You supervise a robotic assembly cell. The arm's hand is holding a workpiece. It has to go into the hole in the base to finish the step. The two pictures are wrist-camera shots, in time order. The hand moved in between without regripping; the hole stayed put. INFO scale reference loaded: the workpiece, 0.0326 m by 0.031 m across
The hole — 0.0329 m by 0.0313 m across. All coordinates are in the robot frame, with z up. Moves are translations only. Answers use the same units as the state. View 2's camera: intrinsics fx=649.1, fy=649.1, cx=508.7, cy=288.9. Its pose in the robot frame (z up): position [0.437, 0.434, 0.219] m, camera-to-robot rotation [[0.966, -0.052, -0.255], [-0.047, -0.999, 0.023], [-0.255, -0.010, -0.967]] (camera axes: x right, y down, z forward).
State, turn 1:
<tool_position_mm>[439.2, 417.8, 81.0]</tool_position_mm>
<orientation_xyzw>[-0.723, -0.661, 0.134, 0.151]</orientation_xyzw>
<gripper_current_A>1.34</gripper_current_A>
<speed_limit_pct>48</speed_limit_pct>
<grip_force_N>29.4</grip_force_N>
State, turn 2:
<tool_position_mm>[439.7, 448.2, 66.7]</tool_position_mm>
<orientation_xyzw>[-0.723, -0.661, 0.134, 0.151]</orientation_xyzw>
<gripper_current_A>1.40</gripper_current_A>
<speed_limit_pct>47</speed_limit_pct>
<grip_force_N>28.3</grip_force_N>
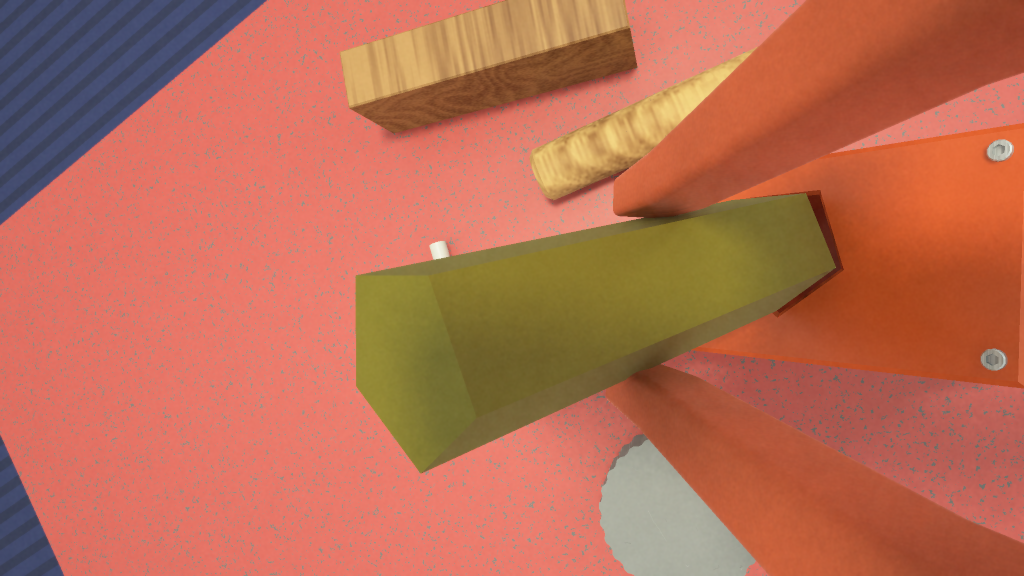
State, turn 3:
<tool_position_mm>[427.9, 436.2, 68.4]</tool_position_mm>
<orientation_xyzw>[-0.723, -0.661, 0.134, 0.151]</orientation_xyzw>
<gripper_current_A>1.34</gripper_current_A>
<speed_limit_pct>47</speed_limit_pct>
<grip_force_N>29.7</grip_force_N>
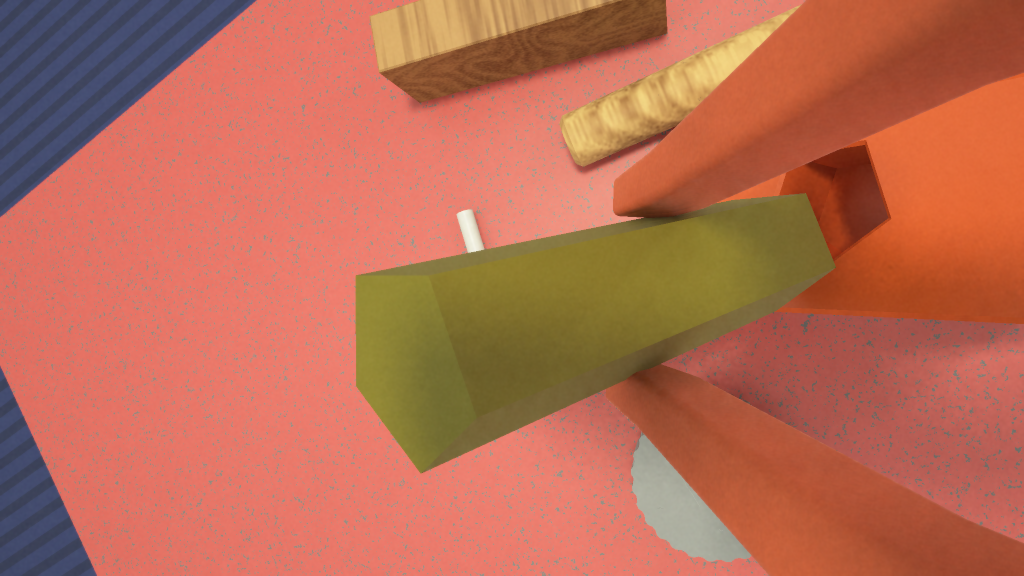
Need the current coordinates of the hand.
[427.9, 436.2, 68.4]
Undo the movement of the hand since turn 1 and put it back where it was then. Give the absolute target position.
[439.2, 417.8, 81.0]
